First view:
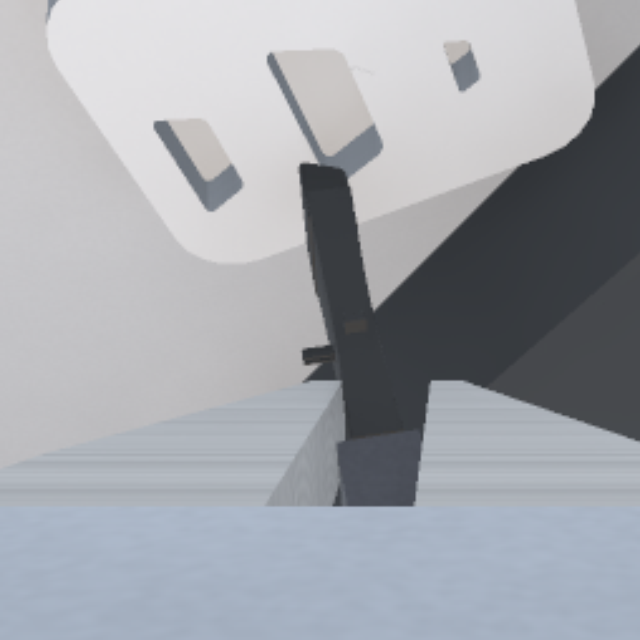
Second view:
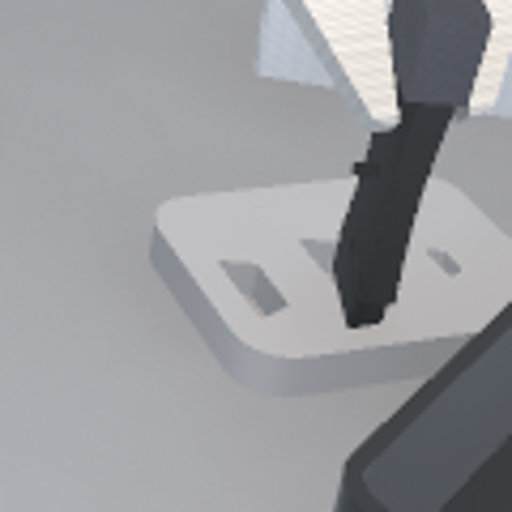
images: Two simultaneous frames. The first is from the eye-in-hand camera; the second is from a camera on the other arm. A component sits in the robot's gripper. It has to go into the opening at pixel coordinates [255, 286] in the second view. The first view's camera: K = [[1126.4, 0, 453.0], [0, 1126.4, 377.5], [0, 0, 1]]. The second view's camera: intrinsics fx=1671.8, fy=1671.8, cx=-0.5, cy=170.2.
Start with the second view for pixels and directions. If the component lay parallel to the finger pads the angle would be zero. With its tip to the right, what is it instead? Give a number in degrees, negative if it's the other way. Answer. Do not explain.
-12
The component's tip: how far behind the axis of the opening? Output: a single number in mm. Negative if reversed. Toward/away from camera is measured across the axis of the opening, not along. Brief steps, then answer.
The second view: tip at (357, 298), opening at (255, 286)
The first view: tip at (324, 201), opening at (203, 161)
Let g be the gap along the axis, d the offset away from the second view's camera, and s the offset to the right in the second view
s ≈ 15.4 mm
In the second view it looks 1.3 mm out along the axis: 0.83 g + 0.56 d - 0.02 s = 1.3
In the first view it looks 5.7 mm out along the axis: 0.61 g - 0.77 d + 0.16 s = 5.7
Solving: g = 3.1 mm, d = -1.7 mm
Answer: -1.7
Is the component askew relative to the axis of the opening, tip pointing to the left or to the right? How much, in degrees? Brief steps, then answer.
Tip at (357, 298)
50 mm back along its center line: (439, 17)
If it were straight, that would be at (427, 1)
The difference has a component of 14.7 px to the right
At about 7.58 px/mm, that's 14.7 / 7.58 = 1.9 mm
Its tail end leans asin(1.9 / 50) = 2° that way, so its tip points to the left
Answer: Left, 2°
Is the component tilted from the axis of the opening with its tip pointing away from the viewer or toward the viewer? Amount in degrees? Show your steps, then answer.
If it were straight, the component would be seen about 57° from end-on
It's seen about 52° from end-on
Its tail end leans 57 - 52 = 5° toward the viewer, so its tip points away from the viewer
Answer: Away, 5°
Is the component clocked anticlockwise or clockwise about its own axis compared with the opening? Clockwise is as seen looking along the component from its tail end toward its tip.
Clockwise
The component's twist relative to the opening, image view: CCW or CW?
CW
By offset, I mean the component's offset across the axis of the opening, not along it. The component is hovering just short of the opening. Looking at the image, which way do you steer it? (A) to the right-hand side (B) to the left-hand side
B
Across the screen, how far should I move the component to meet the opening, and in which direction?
15.4 mm to the left
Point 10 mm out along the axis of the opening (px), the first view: (207, 214)
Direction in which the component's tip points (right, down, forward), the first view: [-0.21, -0.80, 0.56]
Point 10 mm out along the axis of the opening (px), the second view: (265, 233)
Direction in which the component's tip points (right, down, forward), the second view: [-0.10, 0.80, 0.59]
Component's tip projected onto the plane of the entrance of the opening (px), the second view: (353, 314)
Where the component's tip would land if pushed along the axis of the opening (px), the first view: (322, 186)
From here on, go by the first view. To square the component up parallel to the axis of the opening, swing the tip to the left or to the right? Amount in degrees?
Right, 1°
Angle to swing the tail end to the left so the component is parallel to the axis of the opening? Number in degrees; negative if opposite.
1
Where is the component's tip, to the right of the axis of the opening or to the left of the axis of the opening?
Right
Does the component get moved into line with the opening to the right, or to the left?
left
